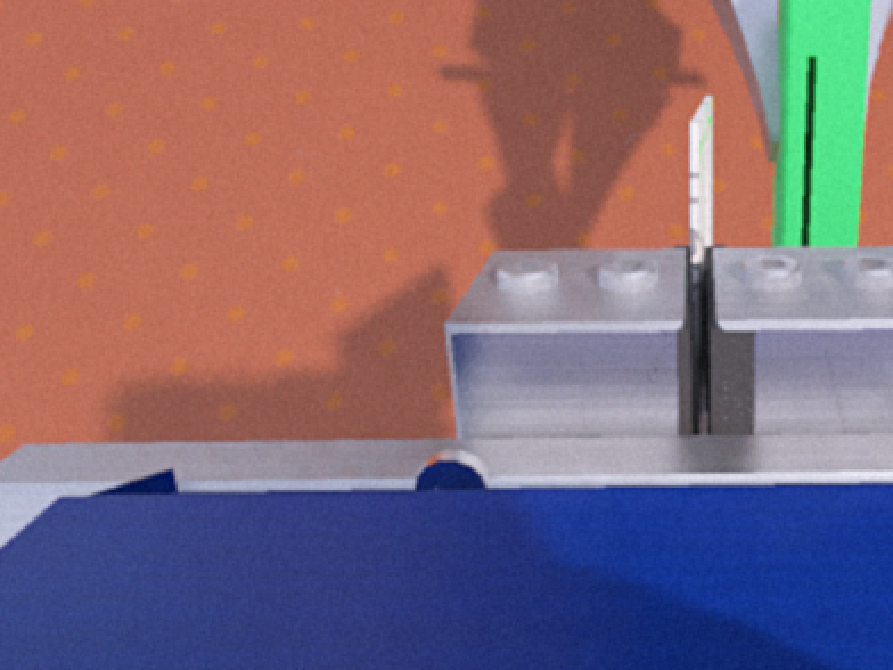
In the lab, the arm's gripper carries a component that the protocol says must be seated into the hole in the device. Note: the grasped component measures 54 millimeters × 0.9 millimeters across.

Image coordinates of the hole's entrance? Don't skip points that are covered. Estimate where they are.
(807, 185)
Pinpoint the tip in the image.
(709, 235)
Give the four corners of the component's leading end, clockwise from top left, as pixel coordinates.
(706, 102), (711, 102), (712, 359), (707, 359)
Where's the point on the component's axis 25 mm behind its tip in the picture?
(707, 262)
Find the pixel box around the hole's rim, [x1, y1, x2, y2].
[798, 58, 817, 300]
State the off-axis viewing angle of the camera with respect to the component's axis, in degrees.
11
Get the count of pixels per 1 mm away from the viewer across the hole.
4.4
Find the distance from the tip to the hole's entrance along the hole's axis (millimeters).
18.1
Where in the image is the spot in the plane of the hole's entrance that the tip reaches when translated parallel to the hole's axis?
(711, 203)
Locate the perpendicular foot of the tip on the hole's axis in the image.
(814, 216)
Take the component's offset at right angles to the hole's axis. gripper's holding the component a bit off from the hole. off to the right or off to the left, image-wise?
to the left
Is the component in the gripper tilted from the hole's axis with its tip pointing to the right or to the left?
left
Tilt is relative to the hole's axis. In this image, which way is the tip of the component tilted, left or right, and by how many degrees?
Left, 2 degrees
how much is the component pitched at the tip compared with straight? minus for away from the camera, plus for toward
-11°
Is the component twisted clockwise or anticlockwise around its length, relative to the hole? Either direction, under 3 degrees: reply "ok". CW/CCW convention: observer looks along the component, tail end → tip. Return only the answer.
ok
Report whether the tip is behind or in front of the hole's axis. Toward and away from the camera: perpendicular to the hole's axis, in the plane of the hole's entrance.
behind
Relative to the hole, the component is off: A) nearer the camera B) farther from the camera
B
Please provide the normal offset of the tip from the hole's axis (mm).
20.8
